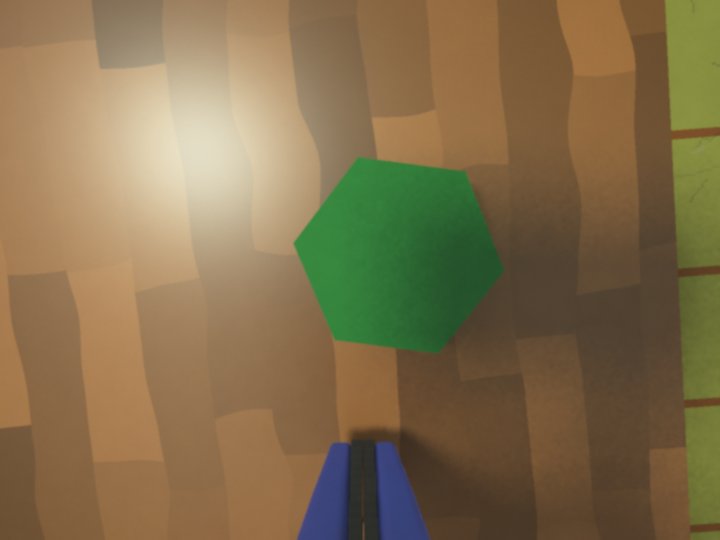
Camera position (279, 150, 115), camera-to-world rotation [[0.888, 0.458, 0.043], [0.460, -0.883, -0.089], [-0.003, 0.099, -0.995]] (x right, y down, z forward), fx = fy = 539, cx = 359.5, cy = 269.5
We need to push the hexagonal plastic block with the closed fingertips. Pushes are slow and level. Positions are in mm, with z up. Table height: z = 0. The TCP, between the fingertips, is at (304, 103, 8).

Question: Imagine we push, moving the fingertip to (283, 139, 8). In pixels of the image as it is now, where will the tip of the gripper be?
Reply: (354, 276)

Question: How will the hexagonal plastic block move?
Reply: It slides, and turns clockwise by about 15° (seen from above).
